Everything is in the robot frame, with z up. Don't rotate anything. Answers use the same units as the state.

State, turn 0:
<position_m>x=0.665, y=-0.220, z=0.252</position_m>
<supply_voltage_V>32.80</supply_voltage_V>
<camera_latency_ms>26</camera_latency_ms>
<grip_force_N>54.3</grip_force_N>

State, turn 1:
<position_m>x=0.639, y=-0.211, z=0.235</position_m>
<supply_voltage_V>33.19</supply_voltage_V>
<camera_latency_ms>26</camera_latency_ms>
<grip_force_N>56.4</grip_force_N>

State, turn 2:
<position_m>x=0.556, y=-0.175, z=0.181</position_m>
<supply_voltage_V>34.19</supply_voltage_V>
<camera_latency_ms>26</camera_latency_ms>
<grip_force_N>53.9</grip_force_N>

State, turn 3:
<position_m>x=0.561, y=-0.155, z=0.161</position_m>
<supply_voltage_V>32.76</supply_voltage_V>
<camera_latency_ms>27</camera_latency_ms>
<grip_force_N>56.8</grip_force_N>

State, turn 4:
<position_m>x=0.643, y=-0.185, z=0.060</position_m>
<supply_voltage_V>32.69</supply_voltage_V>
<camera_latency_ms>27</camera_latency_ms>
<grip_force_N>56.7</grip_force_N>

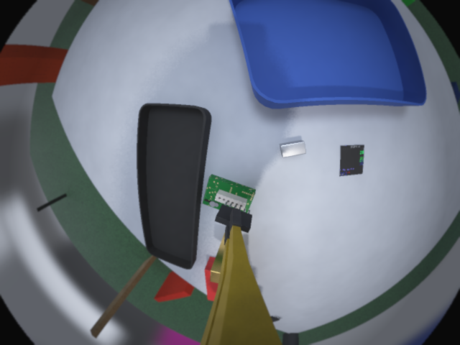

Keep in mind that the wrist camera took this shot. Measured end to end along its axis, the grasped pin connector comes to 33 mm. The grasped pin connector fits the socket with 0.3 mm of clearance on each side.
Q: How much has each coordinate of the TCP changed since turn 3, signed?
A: x=0.082, y=-0.030, z=-0.101
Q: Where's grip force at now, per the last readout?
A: 56.7 N
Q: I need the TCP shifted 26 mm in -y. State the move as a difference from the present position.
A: x=0.000, y=-0.026, z=0.000
